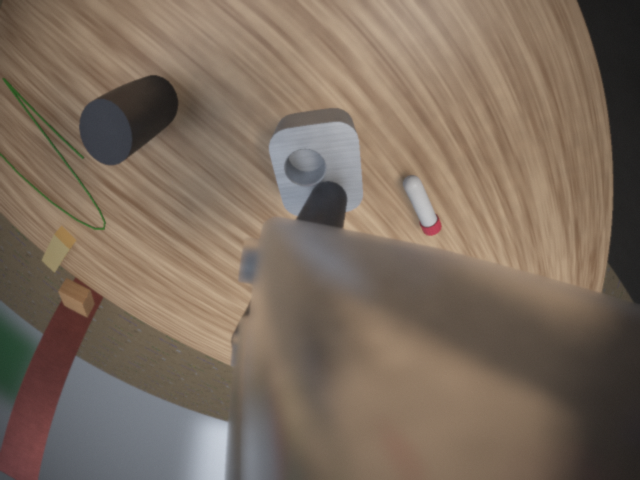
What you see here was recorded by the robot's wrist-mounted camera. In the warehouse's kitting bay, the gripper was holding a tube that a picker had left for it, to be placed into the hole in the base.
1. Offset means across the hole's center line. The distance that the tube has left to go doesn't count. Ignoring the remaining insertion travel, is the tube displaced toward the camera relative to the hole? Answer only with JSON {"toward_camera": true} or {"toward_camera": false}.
{"toward_camera": false}
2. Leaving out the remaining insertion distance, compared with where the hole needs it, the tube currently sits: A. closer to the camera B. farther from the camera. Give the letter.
B
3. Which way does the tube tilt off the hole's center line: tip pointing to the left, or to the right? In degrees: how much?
8 degrees right
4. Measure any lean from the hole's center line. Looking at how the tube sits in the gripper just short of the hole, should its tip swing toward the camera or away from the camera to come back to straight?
Its tip should swing 15° toward the camera.
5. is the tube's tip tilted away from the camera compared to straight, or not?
yes
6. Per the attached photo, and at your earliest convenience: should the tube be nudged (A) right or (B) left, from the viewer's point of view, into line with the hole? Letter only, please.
B
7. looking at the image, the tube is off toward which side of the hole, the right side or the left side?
the right side
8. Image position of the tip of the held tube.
[328, 199]
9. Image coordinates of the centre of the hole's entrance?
[305, 168]
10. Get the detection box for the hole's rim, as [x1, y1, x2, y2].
[285, 149, 325, 185]
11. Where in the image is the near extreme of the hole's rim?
[305, 149]
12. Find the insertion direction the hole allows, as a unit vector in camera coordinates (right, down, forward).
[0.01, -0.66, 0.75]
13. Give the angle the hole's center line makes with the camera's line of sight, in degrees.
27
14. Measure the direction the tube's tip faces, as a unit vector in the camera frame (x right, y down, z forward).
[0.13, -0.44, 0.89]
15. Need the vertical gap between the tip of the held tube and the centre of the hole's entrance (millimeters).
5.1
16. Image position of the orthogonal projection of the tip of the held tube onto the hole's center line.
[304, 172]
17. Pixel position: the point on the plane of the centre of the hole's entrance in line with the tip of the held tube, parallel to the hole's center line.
[328, 194]
